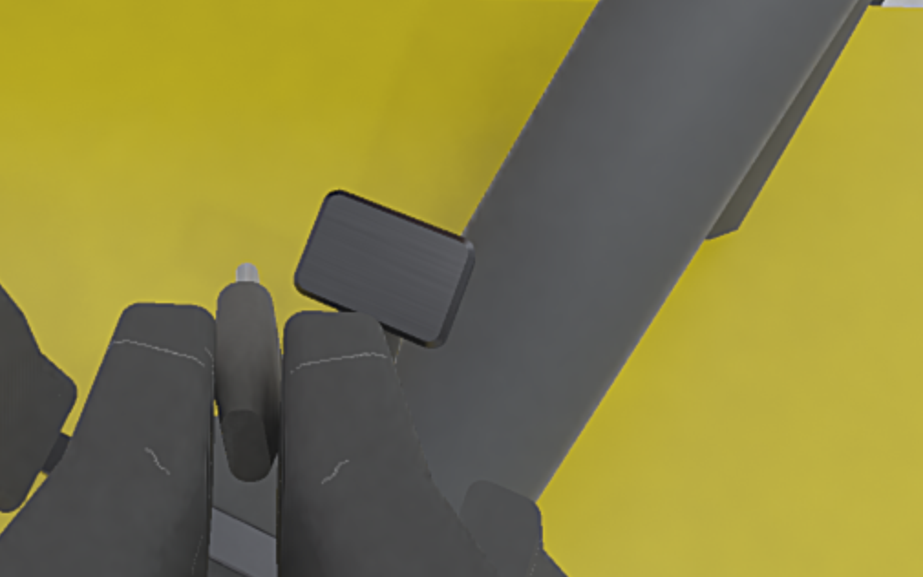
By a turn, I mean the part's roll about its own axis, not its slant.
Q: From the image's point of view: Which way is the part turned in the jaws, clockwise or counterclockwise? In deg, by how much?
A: Counterclockwise, 11°

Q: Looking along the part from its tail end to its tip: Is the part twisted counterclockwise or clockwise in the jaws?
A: Counterclockwise

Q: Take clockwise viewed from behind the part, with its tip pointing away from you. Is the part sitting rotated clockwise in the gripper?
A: No

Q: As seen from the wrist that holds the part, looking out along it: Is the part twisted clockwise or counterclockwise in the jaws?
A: Counterclockwise

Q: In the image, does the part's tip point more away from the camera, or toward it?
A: Away
